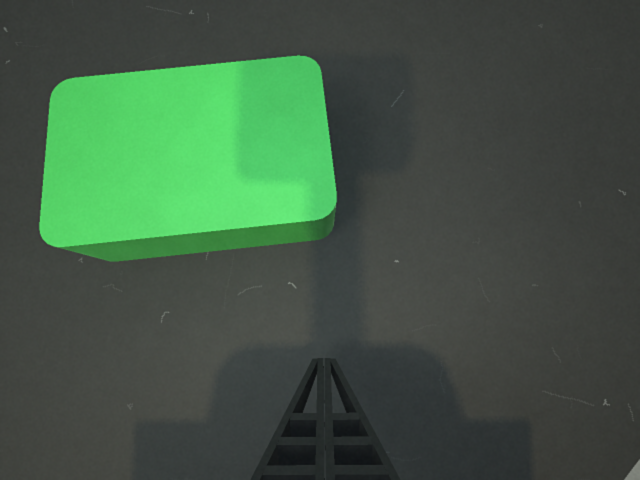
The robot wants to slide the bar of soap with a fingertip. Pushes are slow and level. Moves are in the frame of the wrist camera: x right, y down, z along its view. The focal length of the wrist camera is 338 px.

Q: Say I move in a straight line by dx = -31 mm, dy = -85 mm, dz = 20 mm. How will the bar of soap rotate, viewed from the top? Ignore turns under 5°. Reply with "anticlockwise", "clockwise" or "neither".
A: anticlockwise
